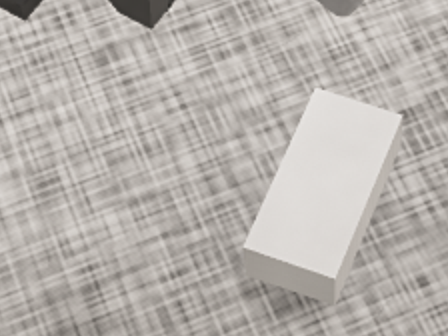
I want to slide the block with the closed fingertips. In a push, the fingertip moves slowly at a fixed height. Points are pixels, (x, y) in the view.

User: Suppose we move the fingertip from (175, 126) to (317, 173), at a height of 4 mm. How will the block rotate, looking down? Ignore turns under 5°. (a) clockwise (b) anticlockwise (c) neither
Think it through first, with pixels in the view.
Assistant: In the view, it goes mostly right.
The center of mass is at (325, 194). Projected to the push's height, it's at (325, 203).
The push's line passes above the center of mass.
Pushing right, above the center of mass, turns it clockwise.
Answer: a
